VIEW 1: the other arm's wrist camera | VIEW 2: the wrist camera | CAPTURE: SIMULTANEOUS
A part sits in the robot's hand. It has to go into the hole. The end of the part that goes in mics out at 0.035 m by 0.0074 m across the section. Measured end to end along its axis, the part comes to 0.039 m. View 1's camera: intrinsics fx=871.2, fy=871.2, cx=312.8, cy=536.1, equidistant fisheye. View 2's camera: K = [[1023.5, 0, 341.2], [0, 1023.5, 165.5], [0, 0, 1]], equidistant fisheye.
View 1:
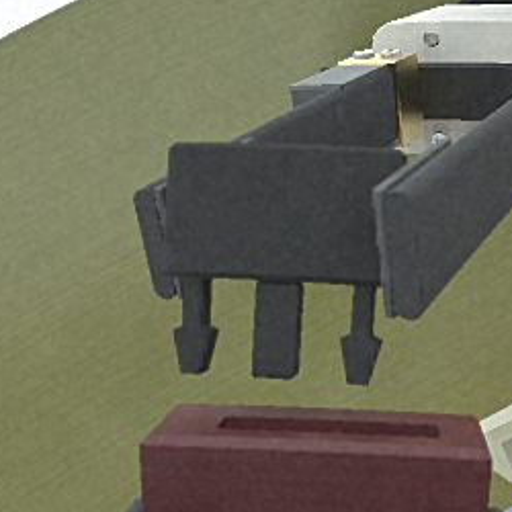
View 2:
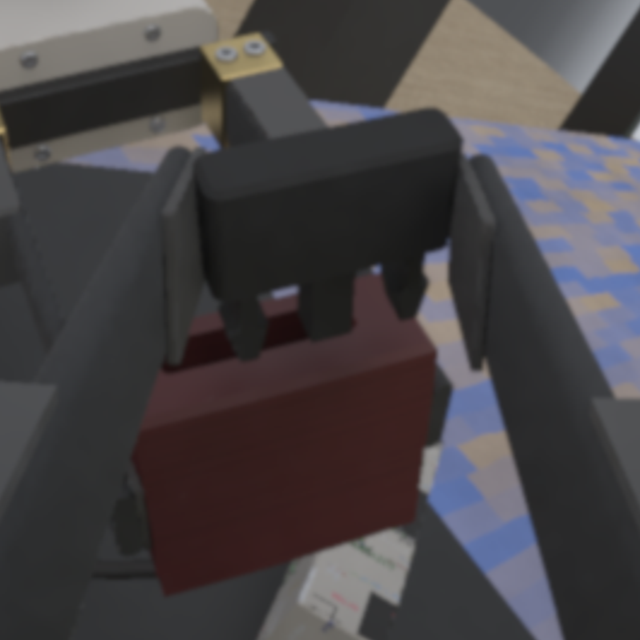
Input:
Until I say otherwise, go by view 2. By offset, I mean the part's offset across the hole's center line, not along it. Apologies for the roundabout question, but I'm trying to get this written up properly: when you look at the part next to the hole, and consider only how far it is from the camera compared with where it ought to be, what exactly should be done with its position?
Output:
Move it farther from the camera
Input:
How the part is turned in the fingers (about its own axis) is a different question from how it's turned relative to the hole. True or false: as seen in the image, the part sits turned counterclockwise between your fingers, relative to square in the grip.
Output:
True
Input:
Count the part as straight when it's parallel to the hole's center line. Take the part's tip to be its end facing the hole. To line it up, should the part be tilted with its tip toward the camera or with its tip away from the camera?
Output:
Tilt it 6° with its tip toward the camera.
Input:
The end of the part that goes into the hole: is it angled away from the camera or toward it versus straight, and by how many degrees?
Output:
Away from the camera, 6°
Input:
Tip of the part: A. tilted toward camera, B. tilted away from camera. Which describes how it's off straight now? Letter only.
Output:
B
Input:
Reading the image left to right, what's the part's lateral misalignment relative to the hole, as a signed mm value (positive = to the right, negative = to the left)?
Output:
+12 mm
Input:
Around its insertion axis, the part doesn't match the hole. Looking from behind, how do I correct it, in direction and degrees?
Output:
Counter-clockwise by 2°
